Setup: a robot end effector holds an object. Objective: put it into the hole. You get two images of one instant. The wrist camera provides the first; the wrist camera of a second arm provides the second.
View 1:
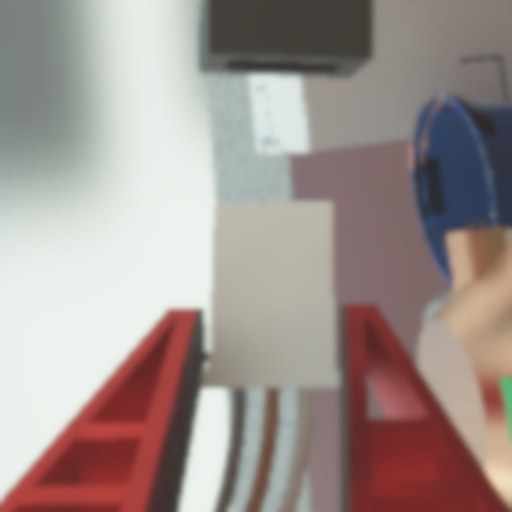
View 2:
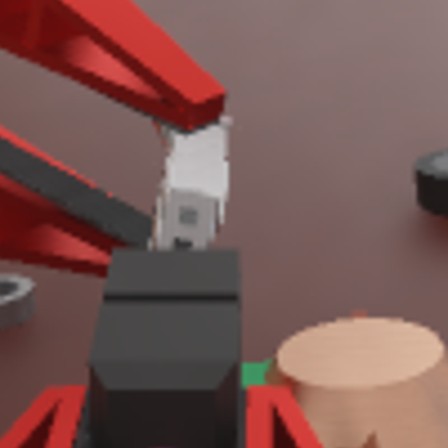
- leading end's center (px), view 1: (274,204)
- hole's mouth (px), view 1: (283,67)
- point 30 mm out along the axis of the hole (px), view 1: (281,293)
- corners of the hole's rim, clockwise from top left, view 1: (228,59), (345,63), (334,74), (222,70)
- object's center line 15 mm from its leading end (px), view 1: (273,323)
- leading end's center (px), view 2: (181,247)
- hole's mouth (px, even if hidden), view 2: (178,339)
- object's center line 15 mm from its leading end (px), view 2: (188,192)
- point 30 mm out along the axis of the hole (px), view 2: (192,213)
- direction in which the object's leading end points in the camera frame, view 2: [0.00, 0.26, -0.97]
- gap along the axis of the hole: 18.6 mm
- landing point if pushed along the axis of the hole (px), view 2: (171,330)
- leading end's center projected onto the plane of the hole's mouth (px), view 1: (276,65)

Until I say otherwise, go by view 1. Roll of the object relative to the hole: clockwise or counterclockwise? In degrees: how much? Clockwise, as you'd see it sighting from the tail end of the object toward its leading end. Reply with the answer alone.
13 degrees counterclockwise

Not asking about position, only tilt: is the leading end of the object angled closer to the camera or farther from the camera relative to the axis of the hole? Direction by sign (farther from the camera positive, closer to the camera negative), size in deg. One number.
0

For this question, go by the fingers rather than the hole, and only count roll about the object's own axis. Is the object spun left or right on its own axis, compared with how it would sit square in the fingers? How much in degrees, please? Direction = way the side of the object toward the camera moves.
0 degrees

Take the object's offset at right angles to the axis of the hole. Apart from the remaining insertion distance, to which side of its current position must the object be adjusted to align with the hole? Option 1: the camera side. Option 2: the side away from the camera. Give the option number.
2

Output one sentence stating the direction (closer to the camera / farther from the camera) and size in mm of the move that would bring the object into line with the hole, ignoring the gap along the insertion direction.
Move it 0.9 mm farther from the camera.

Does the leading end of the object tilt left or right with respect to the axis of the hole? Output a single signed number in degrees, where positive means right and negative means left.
0
